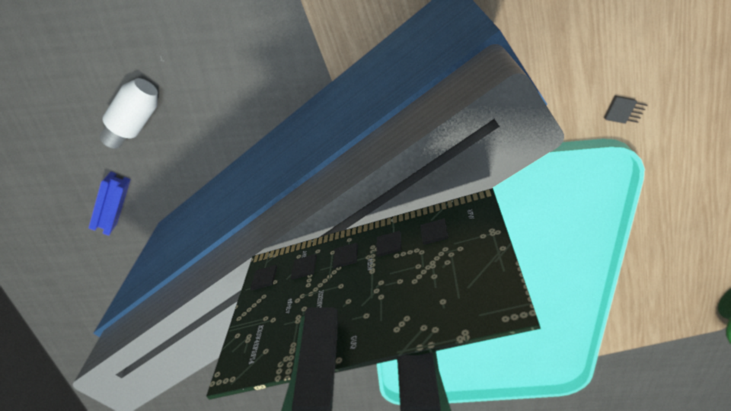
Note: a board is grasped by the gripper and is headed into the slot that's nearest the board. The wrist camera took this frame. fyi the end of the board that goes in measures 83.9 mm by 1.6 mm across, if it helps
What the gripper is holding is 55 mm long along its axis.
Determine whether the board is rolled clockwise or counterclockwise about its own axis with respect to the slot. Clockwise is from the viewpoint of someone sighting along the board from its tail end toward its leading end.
Clockwise
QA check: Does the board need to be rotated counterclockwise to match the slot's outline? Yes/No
Yes
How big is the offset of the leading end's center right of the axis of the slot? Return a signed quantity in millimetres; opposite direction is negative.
-6
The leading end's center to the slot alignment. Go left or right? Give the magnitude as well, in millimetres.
Right, 6 mm
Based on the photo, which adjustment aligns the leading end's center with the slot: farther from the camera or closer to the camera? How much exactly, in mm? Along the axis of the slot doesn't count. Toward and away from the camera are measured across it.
Closer, 7 mm
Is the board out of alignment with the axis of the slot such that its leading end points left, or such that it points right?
Right
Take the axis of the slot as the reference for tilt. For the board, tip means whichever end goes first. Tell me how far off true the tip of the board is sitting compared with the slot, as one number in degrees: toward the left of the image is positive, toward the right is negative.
-2°
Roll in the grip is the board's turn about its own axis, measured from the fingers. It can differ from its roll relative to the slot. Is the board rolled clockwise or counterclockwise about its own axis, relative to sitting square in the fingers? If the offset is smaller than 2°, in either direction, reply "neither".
Counterclockwise
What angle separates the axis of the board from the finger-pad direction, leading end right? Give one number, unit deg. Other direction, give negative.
2
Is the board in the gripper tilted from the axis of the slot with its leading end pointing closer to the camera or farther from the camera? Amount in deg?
Closer, 1°
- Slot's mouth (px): [383, 198]
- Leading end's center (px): [366, 225]
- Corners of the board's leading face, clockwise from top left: [257, 254], [486, 189], [487, 193], [259, 257]
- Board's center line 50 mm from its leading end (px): [361, 349]
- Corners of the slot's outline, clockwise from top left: [286, 258], [493, 119], [499, 127], [293, 264]
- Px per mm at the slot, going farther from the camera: 2.6
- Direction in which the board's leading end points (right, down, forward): [0.03, -0.58, 0.82]
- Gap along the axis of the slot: 5 mm
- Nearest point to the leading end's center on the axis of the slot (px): [384, 207]
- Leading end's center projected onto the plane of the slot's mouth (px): [366, 216]
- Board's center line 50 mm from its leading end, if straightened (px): [368, 347]
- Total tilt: 2°
